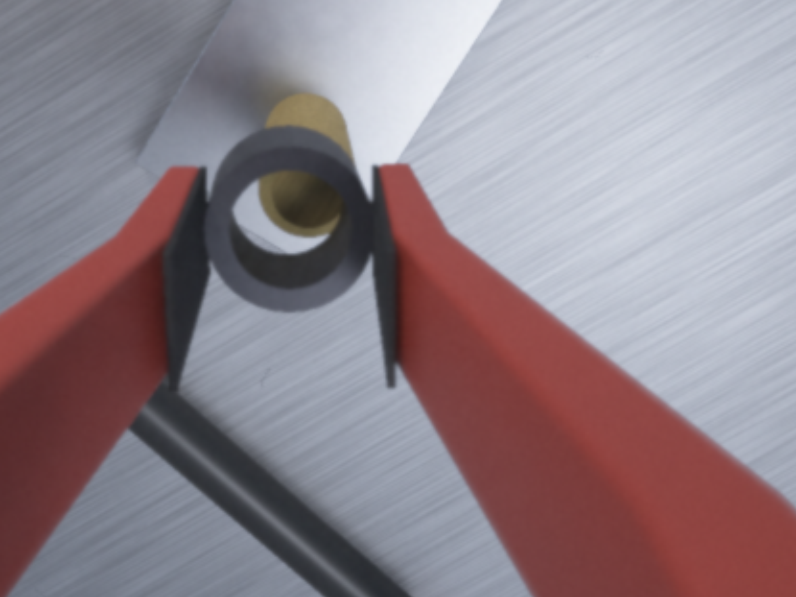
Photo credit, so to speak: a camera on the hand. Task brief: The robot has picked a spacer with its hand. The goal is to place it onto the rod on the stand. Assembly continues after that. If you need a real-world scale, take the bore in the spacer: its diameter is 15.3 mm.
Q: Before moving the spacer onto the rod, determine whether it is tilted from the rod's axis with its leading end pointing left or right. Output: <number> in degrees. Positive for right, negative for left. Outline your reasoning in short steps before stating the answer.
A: Leading end at (287, 200)
10 mm back along its center line: (289, 217)
If it were straight, that would be at (286, 219)
The difference has a component of 2.3 px right
At about 7.64 px/mm, that's 2.3 / 7.64 = 0.3 mm
Its back end leans asin(0.3 / 10) = 2° that way, so its leading end points left
So: -2

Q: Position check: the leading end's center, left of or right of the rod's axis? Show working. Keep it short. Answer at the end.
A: Leading end at (287, 200), rod at (309, 191)
Gap along the axis ≈ 3.7 mm
Pushed straight on, it lands at (287, 193)
Its miss has a component of 21.8 px left
Scale that way ≈ 7.0 px/mm
Offset = 21.8 / 7.0 = 3.1 mm
So: Left

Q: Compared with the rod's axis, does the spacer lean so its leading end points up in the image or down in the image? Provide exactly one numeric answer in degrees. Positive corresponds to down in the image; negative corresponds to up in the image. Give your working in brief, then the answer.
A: Leading end at (287, 200)
10 mm back along its center line: (289, 217)
If it were straight, that would be at (286, 219)
The difference has a component of 2.1 px up in the image
At about 7.38 px/mm, that's 2.1 / 7.38 = 0.3 mm
Its back end leans asin(0.3 / 10) = 2° that way, so its leading end points down in the image
So: 2
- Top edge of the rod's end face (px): (309, 154)
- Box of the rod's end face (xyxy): [271, 155, 347, 228]
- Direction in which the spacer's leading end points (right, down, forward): [-0.06, -0.18, 0.98]
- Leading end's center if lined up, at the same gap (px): (309, 198)
